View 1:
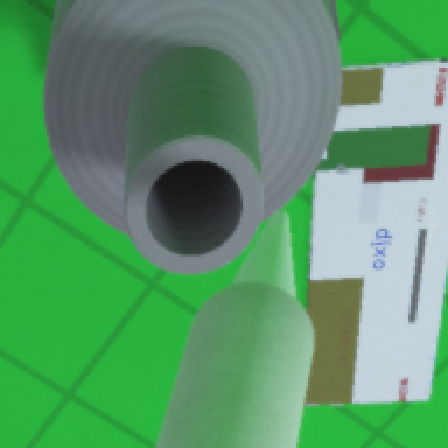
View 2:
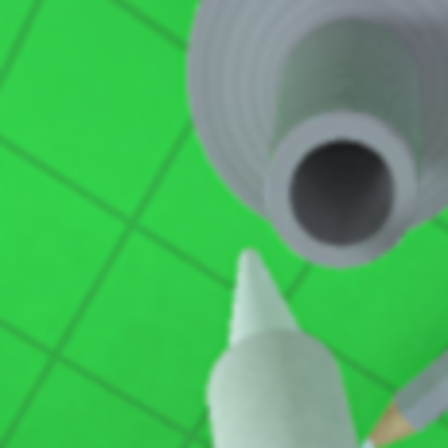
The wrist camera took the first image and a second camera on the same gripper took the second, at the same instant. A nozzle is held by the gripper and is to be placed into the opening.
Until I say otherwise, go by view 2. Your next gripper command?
Tilt the nozzle's back end 9° left, pivoting on its tip. Shift the nozzle 9.2 mm right and 4.1 mm to the near side. Then slide it straight in.
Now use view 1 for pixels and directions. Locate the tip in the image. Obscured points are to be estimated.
[280, 218]
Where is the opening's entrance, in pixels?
[193, 209]
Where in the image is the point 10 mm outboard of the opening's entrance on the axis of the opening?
[194, 248]
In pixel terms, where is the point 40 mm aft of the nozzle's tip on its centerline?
[236, 404]
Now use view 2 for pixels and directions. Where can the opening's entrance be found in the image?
[341, 194]
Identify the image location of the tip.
[249, 257]
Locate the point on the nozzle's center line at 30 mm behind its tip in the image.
[276, 402]
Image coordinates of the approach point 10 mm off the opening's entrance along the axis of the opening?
[339, 235]
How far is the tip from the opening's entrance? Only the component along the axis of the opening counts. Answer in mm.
8.9 mm
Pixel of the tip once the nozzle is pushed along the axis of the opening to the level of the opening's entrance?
[255, 221]
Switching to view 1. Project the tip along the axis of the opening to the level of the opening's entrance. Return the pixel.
[276, 184]
